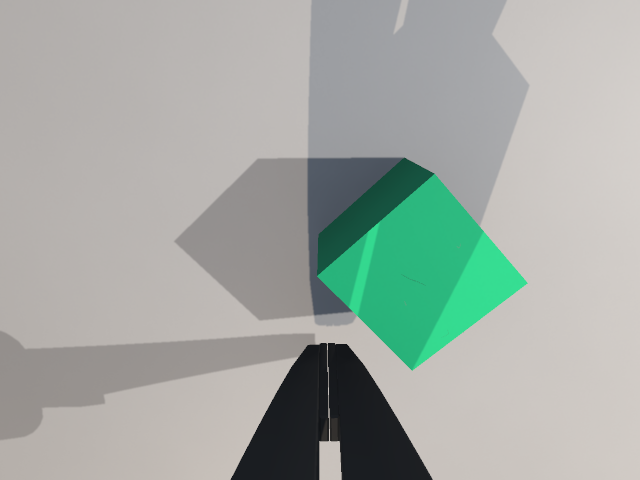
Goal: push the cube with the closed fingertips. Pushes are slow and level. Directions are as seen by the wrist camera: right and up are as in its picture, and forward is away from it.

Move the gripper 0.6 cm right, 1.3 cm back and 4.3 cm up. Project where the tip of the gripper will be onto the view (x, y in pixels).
[349, 220]

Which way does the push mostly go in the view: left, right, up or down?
up

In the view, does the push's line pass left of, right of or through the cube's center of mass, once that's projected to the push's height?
Left of it

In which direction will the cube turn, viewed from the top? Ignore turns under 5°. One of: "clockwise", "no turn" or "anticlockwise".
clockwise

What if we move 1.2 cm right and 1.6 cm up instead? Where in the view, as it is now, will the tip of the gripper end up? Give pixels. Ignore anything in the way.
[363, 302]
